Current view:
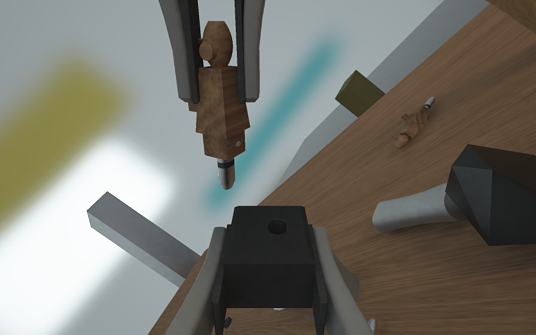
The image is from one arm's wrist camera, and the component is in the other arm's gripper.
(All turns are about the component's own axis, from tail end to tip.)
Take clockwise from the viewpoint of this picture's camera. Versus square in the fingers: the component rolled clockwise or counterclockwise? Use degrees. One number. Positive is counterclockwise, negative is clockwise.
-29
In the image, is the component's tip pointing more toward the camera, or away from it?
away
